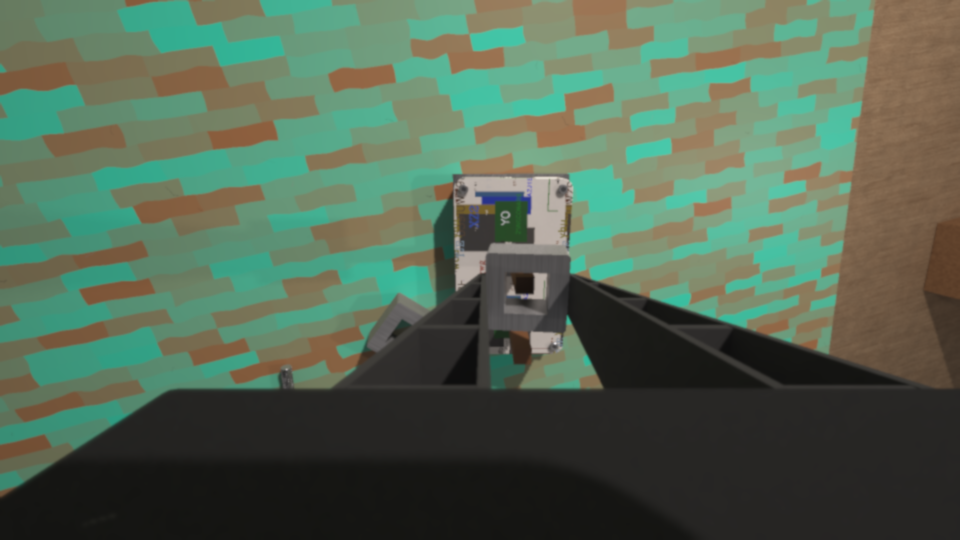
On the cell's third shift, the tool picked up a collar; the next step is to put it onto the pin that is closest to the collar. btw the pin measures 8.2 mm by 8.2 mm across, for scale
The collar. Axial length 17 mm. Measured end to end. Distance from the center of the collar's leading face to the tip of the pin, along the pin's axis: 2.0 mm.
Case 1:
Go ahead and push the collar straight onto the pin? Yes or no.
No. Tilt the collar's rear end 6.1 degrees right, pivoting on its leading end. Then guide it straight on.

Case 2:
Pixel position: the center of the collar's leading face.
(526, 279)

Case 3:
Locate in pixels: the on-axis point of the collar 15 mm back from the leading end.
(526, 292)

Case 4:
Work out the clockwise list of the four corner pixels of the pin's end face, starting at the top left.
(515, 276), (534, 276), (534, 294), (515, 294)

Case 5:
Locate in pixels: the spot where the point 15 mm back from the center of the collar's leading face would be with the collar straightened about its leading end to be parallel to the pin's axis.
(530, 291)

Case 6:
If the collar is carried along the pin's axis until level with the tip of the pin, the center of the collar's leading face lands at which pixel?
(525, 278)

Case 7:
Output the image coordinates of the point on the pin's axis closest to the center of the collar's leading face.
(525, 287)
